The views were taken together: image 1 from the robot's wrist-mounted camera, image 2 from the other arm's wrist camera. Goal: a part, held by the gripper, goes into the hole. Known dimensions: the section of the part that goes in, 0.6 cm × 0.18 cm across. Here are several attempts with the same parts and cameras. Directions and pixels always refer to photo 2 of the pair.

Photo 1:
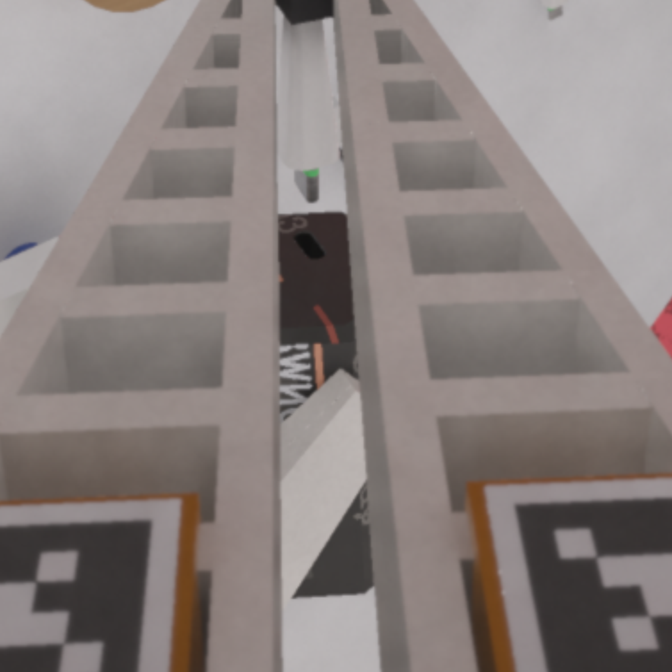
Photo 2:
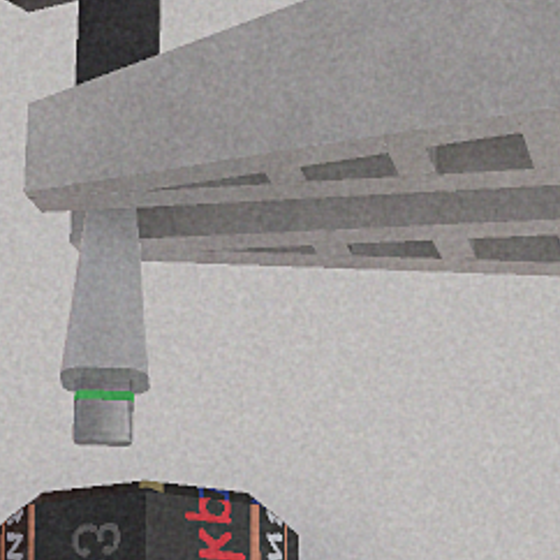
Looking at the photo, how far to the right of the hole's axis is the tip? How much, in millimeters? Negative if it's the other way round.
0.0
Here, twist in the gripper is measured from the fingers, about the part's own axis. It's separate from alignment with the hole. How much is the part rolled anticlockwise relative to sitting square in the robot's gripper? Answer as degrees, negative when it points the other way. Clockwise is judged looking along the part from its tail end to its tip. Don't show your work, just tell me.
19

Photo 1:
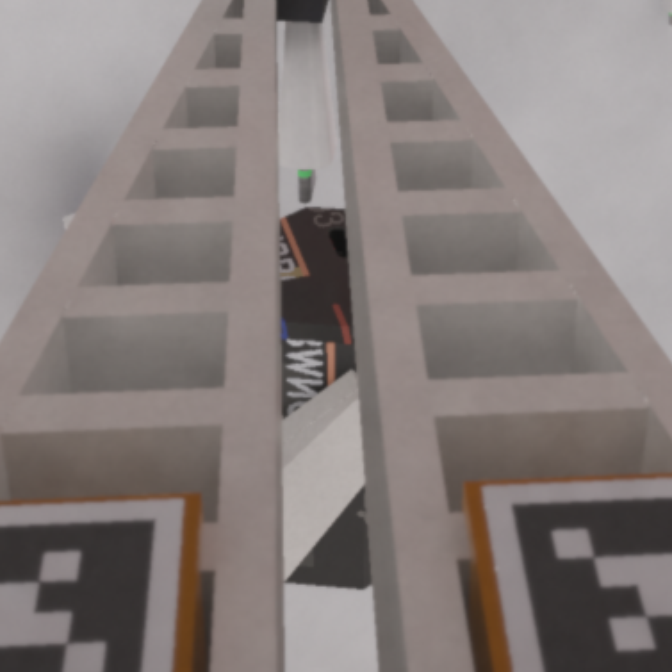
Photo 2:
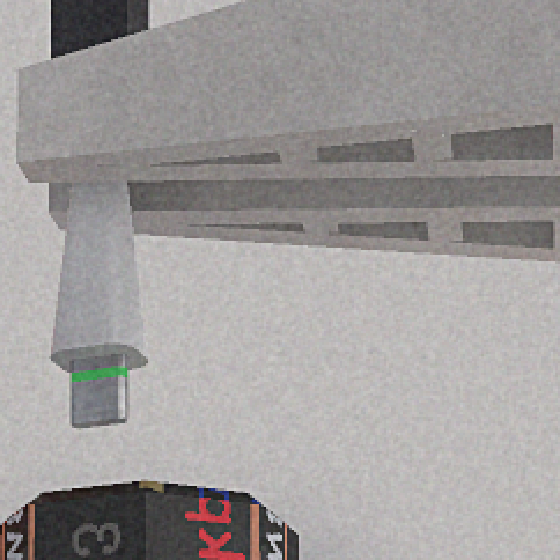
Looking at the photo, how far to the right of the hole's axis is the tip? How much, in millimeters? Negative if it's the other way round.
-0.4
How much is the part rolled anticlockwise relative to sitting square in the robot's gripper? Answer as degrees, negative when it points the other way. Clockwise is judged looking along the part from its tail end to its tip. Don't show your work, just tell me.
-9

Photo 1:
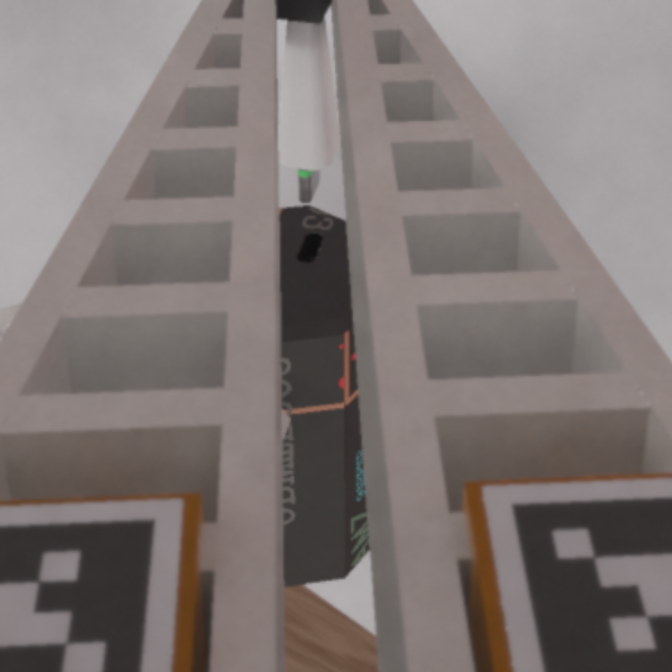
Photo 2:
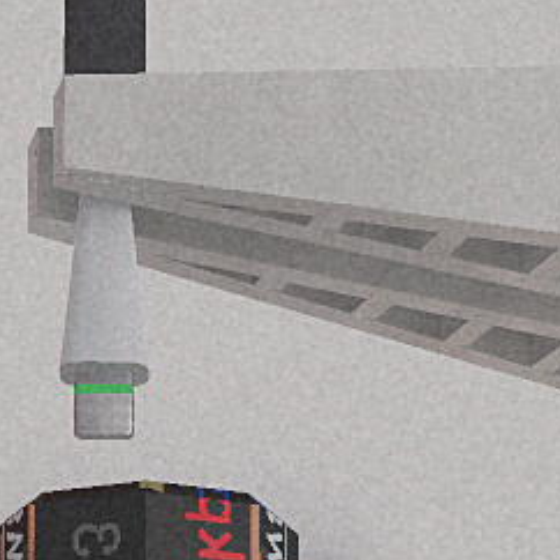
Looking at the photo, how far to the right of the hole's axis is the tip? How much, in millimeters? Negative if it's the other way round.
0.1
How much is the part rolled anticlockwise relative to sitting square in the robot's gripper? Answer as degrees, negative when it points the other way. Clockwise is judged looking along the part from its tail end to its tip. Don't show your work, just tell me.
-16
